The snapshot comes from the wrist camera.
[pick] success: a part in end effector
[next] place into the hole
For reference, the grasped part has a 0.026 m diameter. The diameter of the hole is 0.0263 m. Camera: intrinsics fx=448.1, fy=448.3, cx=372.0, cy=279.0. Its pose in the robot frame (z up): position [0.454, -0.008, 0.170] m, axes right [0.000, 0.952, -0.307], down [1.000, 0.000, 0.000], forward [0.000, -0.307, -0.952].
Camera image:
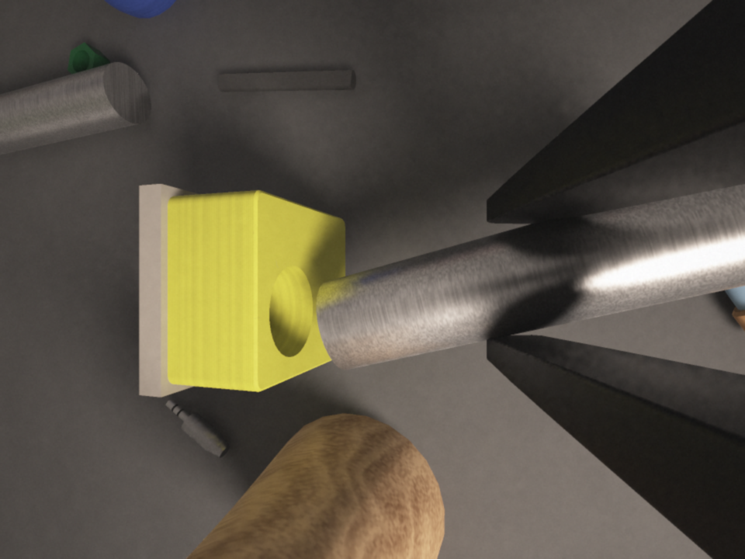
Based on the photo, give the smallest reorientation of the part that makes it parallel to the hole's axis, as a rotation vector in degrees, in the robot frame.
[0, 0, -15]

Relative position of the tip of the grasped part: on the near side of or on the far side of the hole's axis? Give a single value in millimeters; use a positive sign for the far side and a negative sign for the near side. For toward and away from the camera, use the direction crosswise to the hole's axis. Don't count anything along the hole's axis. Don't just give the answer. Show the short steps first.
Tip at (338, 324), hole at (293, 311)
Gap along the axis ≈ 12.3 mm
Pushed straight in, it lands at (299, 323)
Its miss has a component of 7.1 px to the far side
Scale that way ≈ 1.59 px/mm
Offset = 7.1 / 1.59 = 4.5 mm
=> 4.5

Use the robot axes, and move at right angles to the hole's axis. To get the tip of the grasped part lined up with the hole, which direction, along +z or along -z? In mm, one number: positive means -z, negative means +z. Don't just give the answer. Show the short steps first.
Move toward the bottom of the picture ≈ -3.6 mm, along [1.00, 0.00, 0.09]
Move to the far side ≈ -4.4 mm, along [0.09, 0.00, -1.00]
z: -3.6 × 0.09 + -4.4 × -1.0 = 4.1 mm
=> -4.1

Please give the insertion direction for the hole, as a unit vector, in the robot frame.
[0.00, -1.00, 0.00]

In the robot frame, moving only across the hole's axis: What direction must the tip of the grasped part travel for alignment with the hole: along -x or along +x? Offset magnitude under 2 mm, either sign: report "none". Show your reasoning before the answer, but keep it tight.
Move toward the bottom of the picture ≈ -3.6 mm, along [1.00, 0.00, 0.09]
Move to the far side ≈ -4.4 mm, along [0.09, 0.00, -1.00]
x: -3.6 × 1.0 + -4.4 × 0.09 = -4.0 mm
=> -x

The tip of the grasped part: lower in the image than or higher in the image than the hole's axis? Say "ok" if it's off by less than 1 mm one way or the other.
lower

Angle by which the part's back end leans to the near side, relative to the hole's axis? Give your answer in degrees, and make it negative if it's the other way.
2

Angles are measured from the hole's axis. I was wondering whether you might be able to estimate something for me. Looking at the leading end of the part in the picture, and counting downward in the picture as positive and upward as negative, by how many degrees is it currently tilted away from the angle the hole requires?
+14°
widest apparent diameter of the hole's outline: 91 px
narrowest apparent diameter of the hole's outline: 43 px
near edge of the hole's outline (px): (269, 309)
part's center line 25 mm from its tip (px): (420, 304)
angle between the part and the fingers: 63 degrees
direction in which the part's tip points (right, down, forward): [-0.92, 0.25, 0.30]
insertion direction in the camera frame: [-0.95, 0.00, 0.31]
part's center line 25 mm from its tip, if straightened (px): (423, 327)
